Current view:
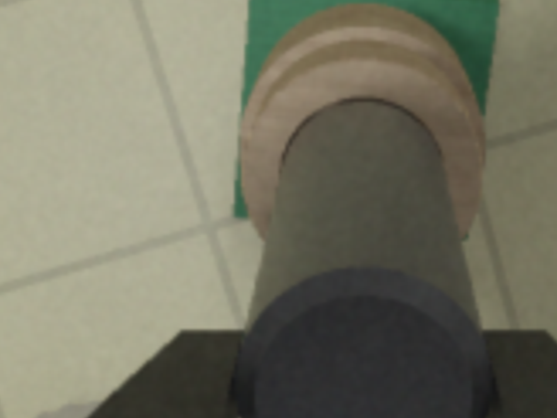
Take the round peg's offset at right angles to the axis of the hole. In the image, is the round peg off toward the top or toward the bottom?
Top
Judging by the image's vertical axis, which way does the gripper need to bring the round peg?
Down
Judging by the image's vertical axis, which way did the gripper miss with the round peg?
Up
